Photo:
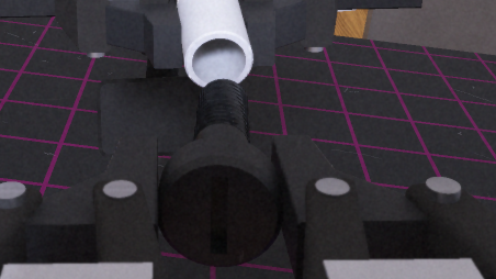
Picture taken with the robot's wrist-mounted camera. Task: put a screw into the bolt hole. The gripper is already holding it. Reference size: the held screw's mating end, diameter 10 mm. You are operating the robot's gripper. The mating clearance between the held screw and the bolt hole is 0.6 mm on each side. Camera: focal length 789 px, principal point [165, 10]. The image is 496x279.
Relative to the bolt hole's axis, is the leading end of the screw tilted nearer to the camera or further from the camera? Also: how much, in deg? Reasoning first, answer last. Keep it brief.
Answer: Leading end at [223, 100]
30 mm back along its center line: [220, 178]
If it were straight, that would be at [242, 204]
The difference has a component of 27.0 px nearer to the camera
At about 4.81 px/mm, that's 27.0 / 4.81 = 5.6 mm
Its back end leans asin(5.6 / 30) = 11° that way, so its leading end points further from the camera
Final answer: 11° further
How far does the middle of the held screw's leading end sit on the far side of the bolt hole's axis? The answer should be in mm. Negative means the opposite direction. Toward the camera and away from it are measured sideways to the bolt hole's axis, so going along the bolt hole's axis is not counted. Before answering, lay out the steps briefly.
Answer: Leading end at [223, 100], bolt hole at [218, 61]
Gap along the axis ≈ 10.5 mm
Pushed straight in, it lands at [217, 72]
Its miss has a component of 10.1 px further from the camera
Scale that way ≈ 4.09 px/mm
Offset = 10.1 / 4.09 = 2.5 mm
Final answer: 2.5
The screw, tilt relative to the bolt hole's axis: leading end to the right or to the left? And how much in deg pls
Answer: 5° right
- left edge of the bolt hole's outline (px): [192, 67]
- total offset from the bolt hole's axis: 2.5 mm
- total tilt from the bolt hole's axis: 12°
